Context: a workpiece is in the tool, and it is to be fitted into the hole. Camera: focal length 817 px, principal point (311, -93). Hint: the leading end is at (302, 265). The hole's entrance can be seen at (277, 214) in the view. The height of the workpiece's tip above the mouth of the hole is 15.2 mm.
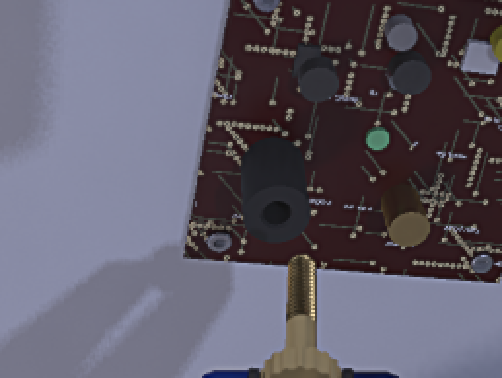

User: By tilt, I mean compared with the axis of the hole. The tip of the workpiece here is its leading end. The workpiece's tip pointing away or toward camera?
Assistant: toward

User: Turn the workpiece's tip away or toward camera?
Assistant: away

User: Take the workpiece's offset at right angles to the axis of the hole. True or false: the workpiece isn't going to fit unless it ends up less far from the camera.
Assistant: False

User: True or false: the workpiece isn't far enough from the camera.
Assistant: True

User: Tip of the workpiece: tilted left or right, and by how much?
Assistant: Right by 6.4°

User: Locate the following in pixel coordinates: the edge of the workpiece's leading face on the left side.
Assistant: (287, 266)

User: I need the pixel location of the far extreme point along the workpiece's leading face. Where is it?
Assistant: (303, 277)

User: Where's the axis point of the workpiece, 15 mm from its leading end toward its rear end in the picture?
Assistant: (301, 364)

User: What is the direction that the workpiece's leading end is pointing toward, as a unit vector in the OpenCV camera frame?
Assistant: [0.00, -0.37, 0.93]

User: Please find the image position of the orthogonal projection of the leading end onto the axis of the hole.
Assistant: (285, 290)

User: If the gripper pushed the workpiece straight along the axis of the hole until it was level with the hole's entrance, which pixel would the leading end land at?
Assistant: (292, 192)

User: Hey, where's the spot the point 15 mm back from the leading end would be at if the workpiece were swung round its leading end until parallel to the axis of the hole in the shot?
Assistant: (314, 359)
